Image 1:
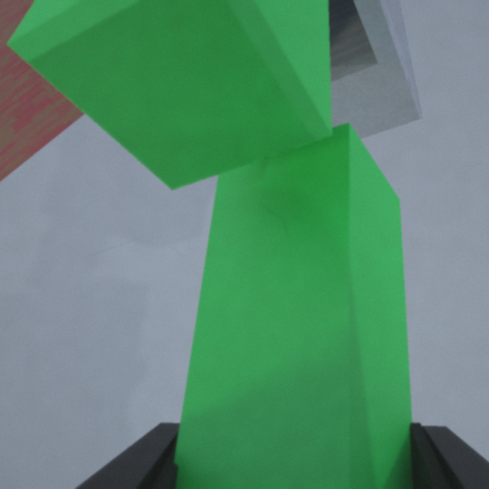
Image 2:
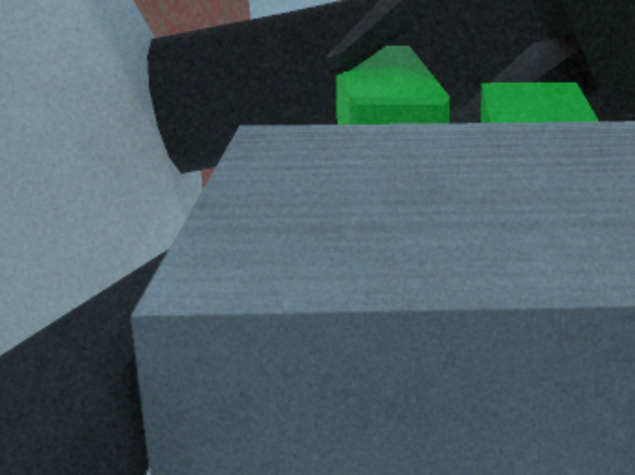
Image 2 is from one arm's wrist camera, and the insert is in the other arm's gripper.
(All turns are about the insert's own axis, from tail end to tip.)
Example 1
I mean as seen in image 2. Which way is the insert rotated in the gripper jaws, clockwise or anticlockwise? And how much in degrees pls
29 degrees clockwise
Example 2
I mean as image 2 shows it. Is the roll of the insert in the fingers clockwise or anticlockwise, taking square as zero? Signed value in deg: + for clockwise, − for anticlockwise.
29
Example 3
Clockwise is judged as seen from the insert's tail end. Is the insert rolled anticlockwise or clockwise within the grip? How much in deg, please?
29 degrees anticlockwise
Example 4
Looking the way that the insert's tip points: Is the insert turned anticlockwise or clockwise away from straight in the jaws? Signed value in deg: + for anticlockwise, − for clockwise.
29
